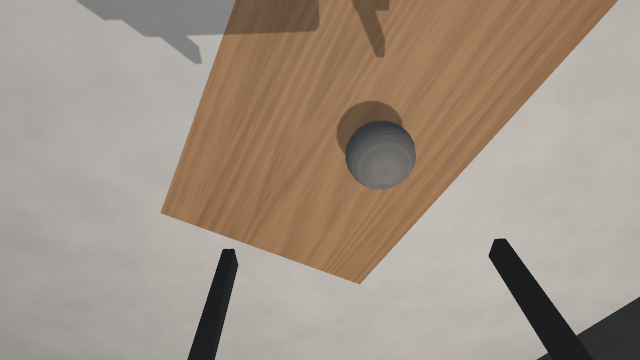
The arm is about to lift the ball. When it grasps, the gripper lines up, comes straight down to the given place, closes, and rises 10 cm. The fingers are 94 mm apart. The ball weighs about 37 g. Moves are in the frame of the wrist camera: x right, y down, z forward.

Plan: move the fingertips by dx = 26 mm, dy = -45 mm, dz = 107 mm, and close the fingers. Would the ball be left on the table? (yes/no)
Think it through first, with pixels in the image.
Open fingertips: (313, 155) and (446, 150)
Their height above the table: 26 mm
Way in: clear.
The fingers overlap it by 23 mm from their tips.
Width at the pads: 47 mm
Once gripped, the pads press on it about 10° from head-on.
Weight: about 37 g
Center of mass: (379, 155), 3 mm horizontally from the middle of where it's gripped
The pads can hold that.
Answer: no

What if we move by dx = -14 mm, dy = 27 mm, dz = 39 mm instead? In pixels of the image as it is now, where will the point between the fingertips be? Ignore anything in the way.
(324, 286)

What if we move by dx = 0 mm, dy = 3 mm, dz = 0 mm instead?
(363, 258)
